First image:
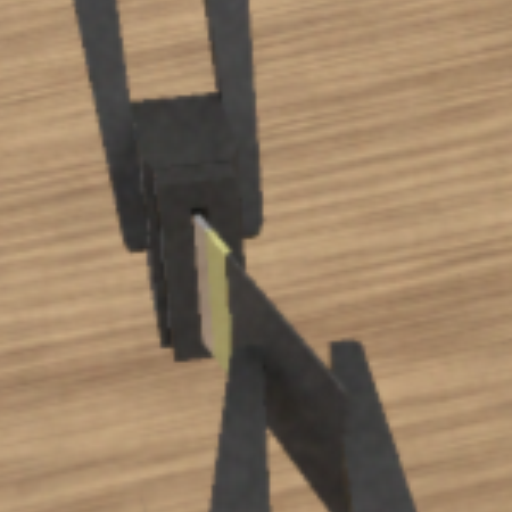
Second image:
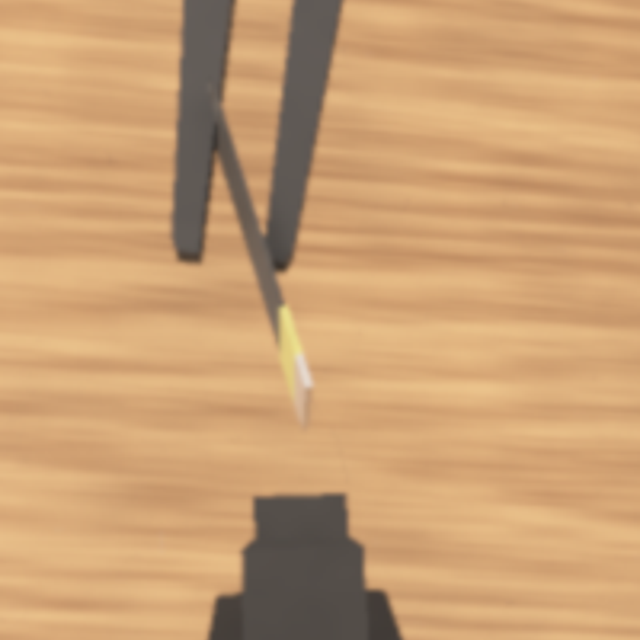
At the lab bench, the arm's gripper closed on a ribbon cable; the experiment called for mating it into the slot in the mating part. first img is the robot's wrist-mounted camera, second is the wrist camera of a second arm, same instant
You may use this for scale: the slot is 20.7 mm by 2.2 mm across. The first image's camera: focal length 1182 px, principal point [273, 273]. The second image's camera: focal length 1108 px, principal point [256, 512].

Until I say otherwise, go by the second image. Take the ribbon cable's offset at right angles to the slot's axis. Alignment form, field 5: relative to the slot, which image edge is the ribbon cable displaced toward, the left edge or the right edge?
Right edge
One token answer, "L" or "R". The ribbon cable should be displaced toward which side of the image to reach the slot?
L
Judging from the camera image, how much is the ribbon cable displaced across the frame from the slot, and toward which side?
2 mm toward the right
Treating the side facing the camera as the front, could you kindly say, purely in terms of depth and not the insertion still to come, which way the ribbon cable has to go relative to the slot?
Toward the back
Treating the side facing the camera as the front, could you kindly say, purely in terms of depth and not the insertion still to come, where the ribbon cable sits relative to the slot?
In front of it
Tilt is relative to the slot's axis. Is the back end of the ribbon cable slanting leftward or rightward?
It slants leftward.
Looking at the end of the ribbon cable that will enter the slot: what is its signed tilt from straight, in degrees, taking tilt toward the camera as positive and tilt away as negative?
2°
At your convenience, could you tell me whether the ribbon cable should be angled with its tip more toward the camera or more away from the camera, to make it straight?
Away
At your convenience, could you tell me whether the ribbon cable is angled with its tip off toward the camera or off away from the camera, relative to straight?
Toward
